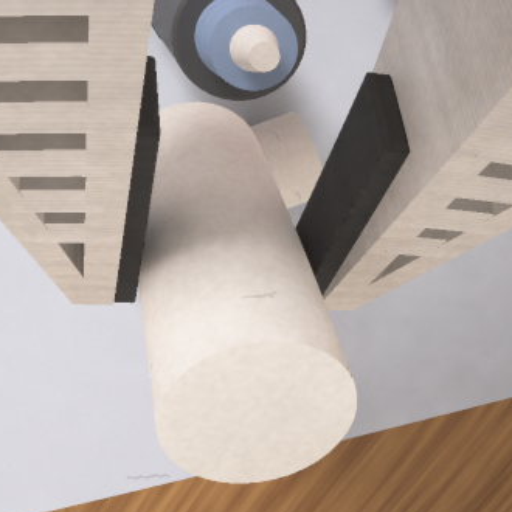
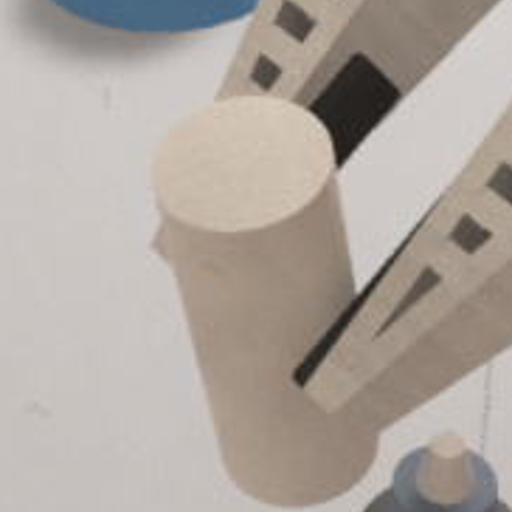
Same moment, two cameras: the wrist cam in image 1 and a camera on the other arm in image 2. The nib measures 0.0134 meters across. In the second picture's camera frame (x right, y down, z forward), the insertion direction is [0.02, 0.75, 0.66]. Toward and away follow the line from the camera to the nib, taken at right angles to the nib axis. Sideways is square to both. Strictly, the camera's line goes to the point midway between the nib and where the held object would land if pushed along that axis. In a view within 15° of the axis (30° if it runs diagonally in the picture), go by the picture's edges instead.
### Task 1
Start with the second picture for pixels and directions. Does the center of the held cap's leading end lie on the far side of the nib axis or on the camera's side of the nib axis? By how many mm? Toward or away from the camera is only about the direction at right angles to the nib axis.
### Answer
Camera's side, 3 mm

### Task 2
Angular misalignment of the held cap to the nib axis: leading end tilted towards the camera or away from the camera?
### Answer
Away

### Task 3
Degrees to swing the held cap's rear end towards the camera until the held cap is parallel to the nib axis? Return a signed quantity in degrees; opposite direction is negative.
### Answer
-7

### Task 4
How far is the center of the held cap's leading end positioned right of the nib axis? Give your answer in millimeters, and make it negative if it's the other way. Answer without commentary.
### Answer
-17

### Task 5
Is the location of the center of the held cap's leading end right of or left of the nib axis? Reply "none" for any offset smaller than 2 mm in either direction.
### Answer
Left

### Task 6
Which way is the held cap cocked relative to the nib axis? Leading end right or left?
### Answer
Right

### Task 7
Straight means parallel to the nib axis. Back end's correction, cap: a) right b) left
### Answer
a
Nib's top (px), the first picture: [264, 56]
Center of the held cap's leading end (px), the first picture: [192, 162]
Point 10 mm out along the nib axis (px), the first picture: [283, 72]
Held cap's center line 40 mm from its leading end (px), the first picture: [247, 373]
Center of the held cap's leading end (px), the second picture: [300, 442]
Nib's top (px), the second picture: [447, 444]
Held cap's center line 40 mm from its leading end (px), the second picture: [249, 201]
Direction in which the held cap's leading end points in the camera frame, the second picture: [0.16, 0.67, 0.73]
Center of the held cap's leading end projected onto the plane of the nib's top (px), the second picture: [300, 454]
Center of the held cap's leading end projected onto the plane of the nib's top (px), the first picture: [190, 158]
